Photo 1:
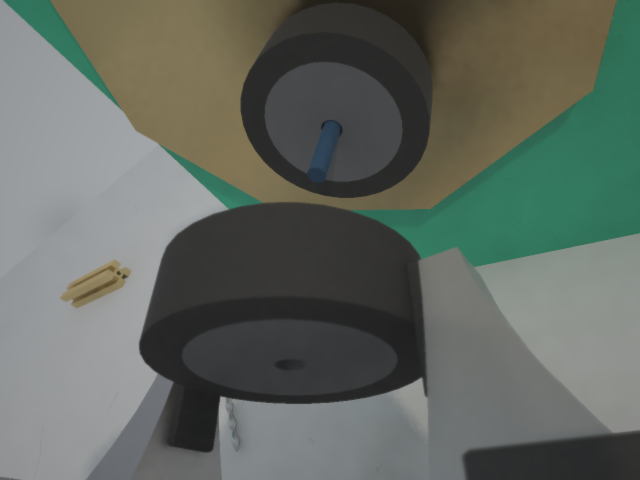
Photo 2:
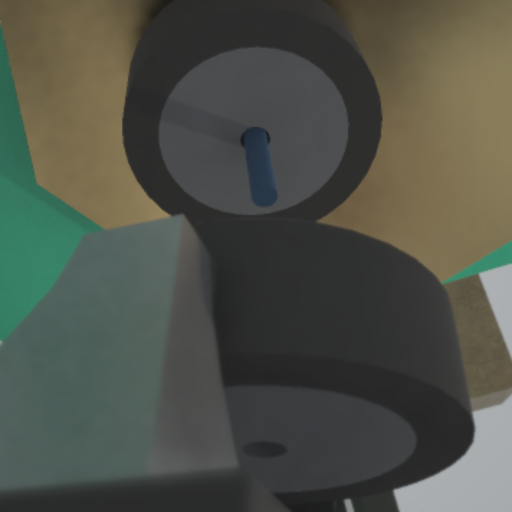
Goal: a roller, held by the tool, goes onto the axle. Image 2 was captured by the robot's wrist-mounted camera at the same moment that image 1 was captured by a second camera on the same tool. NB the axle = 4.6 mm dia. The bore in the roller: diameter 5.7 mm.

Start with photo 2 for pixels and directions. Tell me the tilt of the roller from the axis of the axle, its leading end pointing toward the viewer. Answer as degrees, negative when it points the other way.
+10
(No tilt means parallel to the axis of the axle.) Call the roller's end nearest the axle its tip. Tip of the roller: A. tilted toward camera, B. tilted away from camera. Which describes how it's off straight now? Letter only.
A
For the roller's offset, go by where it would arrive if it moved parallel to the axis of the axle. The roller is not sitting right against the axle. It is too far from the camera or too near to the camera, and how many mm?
Too far from the camera, by 1 mm.
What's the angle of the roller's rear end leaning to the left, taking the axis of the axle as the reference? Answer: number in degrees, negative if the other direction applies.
+8
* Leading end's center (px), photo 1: (294, 283)
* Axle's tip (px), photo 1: (316, 175)
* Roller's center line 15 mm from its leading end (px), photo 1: (291, 357)
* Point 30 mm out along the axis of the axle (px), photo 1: (282, 279)
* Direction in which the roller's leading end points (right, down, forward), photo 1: [0.00, -0.81, 0.58]
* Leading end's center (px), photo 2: (266, 332)
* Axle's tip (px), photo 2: (264, 196)
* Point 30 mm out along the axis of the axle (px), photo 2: (286, 330)
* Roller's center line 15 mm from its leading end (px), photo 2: (264, 439)
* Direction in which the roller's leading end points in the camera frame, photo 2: [0.00, -0.81, 0.58]
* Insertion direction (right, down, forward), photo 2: [-0.12, -0.69, 0.72]
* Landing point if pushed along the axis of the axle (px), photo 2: (249, 203)
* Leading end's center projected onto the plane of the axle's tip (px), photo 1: (325, 183)
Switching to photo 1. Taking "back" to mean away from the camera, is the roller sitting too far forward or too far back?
too far back
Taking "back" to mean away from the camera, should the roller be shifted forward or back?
forward
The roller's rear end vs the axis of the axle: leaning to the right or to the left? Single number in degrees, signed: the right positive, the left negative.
+13
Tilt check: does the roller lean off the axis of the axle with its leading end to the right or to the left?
Left
